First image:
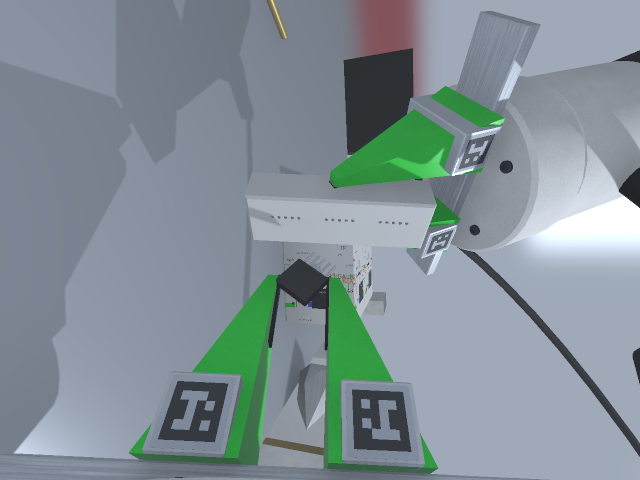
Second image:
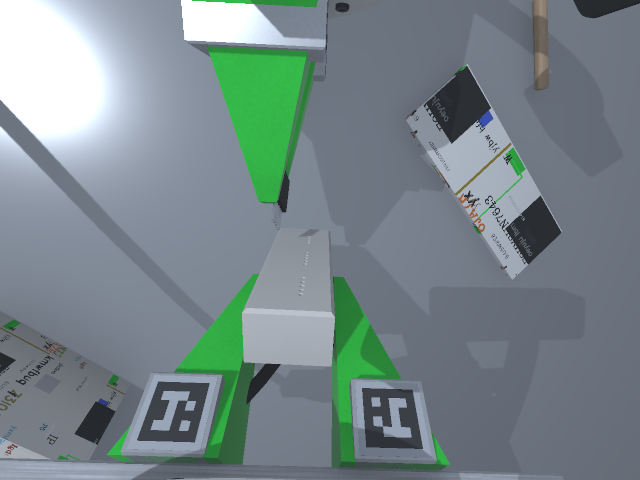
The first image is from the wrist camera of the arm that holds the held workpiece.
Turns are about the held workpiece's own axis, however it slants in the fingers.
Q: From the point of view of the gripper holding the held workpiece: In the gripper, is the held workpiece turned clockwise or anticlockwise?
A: clockwise
